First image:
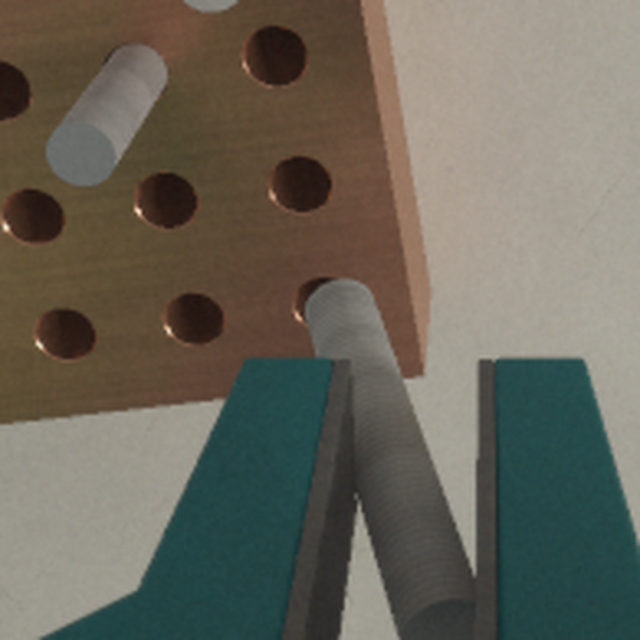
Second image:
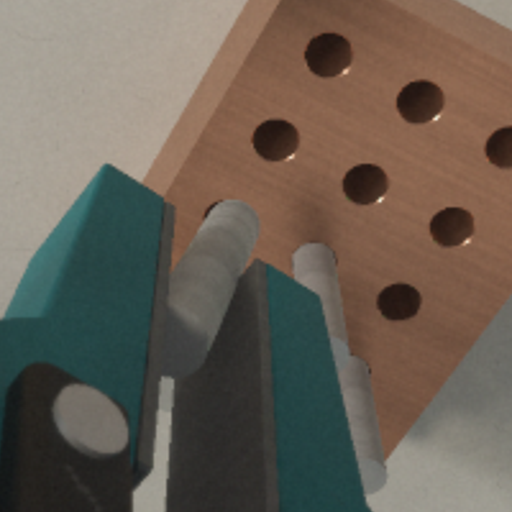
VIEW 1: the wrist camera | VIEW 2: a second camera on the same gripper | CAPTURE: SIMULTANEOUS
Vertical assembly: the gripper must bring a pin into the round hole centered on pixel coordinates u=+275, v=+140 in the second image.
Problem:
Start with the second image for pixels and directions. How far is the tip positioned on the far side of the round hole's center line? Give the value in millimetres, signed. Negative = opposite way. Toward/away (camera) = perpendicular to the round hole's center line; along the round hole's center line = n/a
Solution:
-3.4
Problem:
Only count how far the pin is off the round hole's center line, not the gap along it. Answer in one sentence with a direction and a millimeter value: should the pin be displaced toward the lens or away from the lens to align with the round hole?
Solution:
It should be displaced 3.4 mm away from the lens.
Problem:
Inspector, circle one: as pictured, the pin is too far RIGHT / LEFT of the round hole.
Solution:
Left
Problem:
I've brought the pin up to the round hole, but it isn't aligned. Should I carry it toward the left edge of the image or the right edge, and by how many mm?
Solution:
The right edge, 5.2 mm
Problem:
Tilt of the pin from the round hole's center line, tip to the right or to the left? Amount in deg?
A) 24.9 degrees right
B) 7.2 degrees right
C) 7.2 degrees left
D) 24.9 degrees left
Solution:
B
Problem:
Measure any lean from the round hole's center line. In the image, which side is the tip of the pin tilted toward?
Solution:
Right
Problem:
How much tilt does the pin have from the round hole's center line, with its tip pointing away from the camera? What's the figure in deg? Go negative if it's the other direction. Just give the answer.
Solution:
16.4
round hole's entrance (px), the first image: (300, 185)
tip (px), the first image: (339, 308)
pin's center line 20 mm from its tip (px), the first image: (396, 481)
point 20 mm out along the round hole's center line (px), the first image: (271, 282)
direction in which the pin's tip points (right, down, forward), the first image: [-0.27, -0.49, 0.83]
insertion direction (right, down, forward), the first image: [0.00, -0.37, 0.93]
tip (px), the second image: (233, 225)
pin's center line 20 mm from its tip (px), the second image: (201, 286)
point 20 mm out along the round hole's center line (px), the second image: (282, 224)
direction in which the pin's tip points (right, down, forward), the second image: [0.14, -0.10, 0.98]
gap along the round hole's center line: 25.5 mm
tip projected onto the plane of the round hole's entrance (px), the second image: (233, 118)
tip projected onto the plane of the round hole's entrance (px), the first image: (365, 179)
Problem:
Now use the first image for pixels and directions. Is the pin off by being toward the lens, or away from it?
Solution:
Toward the lens, 2.2 mm.
